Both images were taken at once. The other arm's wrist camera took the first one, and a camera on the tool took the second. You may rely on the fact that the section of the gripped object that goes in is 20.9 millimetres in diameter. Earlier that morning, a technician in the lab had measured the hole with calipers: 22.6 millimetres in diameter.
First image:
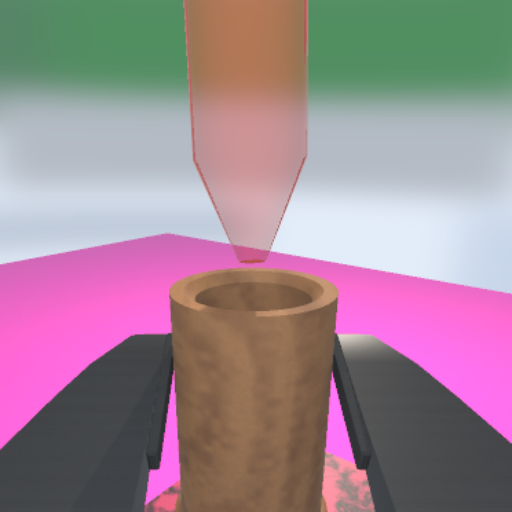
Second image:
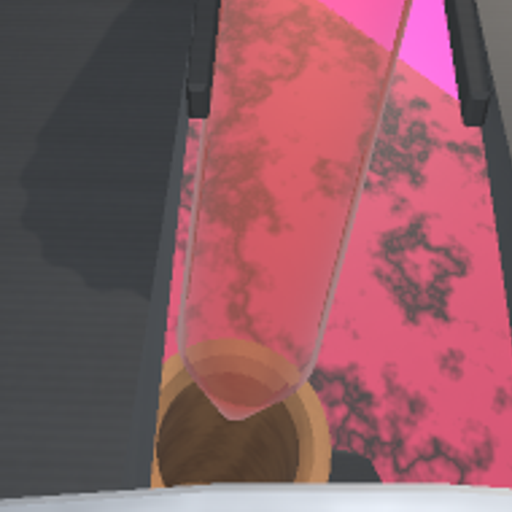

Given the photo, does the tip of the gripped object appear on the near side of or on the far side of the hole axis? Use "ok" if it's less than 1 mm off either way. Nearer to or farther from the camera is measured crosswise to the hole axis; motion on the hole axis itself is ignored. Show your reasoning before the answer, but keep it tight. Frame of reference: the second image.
The second image: tip at [235, 403], hole at [230, 441]
The first image: tip at [252, 261], hole at [253, 288]
Let g be the gap along the axis, d the offset away from the second image's camera, and s the offset to the right in the second image
s ≈ -1.0 mm
In the second image it looks 5.0 mm out along the axis: 0.37 g + 0.93 d + 0.01 s = 5.0
In the first image it looks 5.2 mm out along the axis: 0.96 g + 0.28 d - 0.06 s = 5.2
Solving: g = 4.3 mm, d = 3.7 mm
Answer: Far side
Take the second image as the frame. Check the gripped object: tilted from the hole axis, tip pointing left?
No
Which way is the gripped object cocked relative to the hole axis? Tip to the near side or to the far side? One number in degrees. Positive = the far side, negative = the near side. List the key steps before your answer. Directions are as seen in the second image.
If it were straight, the gripped object would be seen about 23° from end-on
It's seen about 29° from end-on
Its back end leans 29 - 23 = 6° to the far side, so its tip points to the near side
Answer: -6
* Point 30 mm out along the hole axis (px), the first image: [255, 115]
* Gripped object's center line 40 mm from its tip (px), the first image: [246, 27]
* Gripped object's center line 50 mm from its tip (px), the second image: [275, 193]
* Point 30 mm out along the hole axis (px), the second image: [258, 352]
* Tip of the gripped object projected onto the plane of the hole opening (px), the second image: [231, 415]
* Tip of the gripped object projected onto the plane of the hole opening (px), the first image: [252, 282]
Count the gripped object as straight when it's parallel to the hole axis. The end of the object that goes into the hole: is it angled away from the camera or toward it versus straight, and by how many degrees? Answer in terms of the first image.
Toward the camera, 6°
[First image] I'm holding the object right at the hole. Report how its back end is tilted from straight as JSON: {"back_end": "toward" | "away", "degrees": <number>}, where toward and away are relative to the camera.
{"back_end": "away", "degrees": 6}
